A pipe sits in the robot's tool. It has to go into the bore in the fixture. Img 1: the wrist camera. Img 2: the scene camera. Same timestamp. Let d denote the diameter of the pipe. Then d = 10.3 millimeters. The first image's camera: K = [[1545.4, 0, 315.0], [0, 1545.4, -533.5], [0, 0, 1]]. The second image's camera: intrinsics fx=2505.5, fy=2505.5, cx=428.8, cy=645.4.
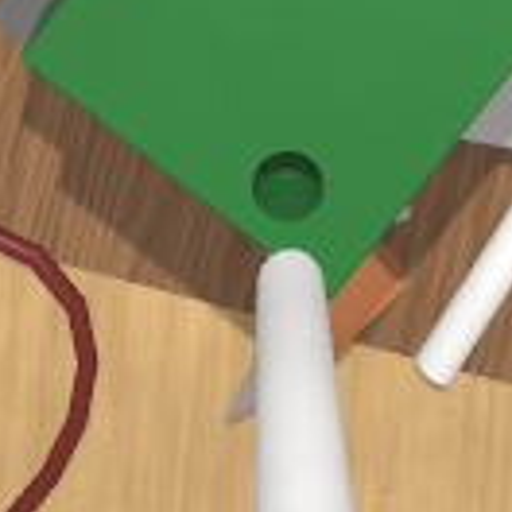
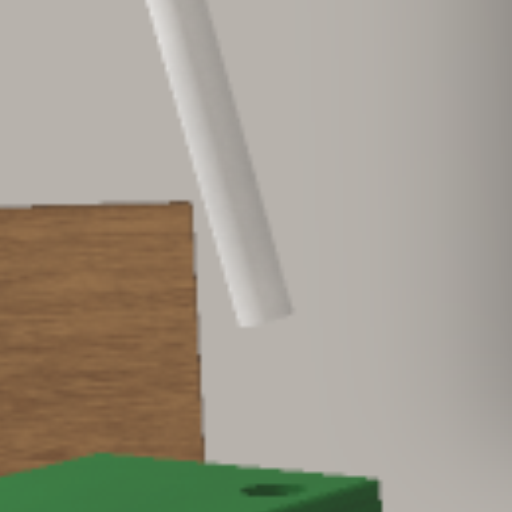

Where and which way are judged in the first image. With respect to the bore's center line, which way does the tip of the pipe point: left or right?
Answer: Left

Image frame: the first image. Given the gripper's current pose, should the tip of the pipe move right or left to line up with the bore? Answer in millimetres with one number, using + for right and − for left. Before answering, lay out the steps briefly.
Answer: Tip at [290, 285], bore at [287, 186]
Gap along the axis ≈ 31.5 mm
Pushed straight in, it lands at [293, 186]
Its miss has a component of 5.5 px right
Scale that way ≈ 5.75 px/mm
Offset = 5.5 / 5.75 = 1.0 mm
Answer: -1.0

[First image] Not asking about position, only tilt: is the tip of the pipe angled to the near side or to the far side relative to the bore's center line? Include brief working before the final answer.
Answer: If it were straight, the pipe would be seen about 29° from end-on
It's seen about 15° from end-on
Its rear end leans 29 - 15 = 14° to the near side, so its tip points to the far side
Answer: Far side
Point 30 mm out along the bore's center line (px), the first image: [284, 280]
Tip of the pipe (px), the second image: [266, 319]
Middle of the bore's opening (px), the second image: [273, 490]
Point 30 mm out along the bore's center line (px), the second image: [267, 328]
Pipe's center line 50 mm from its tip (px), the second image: [190, 49]
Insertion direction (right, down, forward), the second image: [0.03, 0.97, 0.25]
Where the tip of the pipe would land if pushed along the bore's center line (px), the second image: [273, 489]
